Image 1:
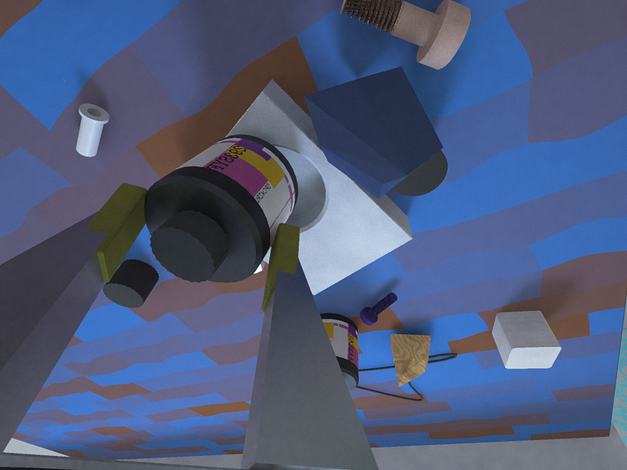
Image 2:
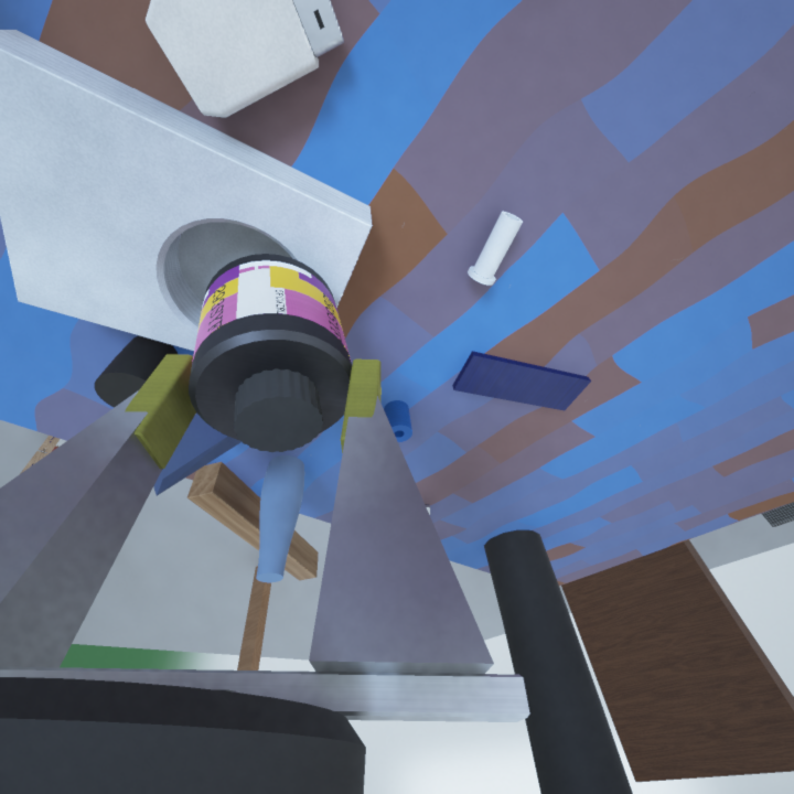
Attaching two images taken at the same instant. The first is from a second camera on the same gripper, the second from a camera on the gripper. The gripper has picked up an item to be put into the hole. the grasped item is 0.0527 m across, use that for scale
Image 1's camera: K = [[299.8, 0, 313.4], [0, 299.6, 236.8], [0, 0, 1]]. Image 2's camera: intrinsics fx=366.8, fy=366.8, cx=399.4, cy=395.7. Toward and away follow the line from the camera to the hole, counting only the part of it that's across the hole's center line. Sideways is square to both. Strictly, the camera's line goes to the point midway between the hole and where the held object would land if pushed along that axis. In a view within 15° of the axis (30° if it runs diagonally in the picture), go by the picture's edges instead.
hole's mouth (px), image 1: (276, 195)
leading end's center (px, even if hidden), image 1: (252, 182)
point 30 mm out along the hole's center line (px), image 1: (264, 227)
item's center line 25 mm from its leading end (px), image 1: (231, 204)
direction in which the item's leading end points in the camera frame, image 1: [0.25, -0.57, 0.78]
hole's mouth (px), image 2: (238, 294)
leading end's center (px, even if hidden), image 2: (273, 311)
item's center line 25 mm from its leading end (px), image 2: (275, 347)
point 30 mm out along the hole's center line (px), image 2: (220, 335)
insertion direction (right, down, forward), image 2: [-0.09, -0.70, 0.71]
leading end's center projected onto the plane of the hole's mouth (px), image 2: (275, 306)
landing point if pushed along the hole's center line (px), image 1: (254, 178)
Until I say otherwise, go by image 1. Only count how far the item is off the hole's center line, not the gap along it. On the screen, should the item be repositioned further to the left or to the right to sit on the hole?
It should be repositioned further to the right.
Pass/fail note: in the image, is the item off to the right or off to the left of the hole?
Off to the left
